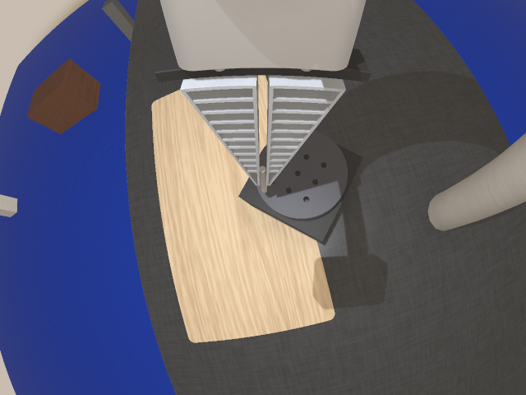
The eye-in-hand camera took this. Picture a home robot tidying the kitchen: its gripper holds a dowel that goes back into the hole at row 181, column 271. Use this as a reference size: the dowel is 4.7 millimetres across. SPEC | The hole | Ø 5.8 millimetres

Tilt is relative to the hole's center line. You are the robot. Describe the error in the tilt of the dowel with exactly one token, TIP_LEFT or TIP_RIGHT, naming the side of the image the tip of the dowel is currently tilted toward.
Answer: TIP_LEFT

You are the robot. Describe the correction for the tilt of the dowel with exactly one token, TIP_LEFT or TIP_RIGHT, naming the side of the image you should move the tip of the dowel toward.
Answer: TIP_RIGHT

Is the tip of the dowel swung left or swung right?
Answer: It's swung left.

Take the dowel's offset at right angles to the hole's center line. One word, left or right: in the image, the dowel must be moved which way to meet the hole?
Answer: right

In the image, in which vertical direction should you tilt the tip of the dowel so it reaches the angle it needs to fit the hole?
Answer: Up

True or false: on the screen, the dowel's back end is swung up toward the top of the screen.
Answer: True

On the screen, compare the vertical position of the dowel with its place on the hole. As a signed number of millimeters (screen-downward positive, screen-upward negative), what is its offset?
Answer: +11.5 mm

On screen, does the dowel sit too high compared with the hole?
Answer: No

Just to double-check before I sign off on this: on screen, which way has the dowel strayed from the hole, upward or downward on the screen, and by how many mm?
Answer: Downward, 11.5 mm
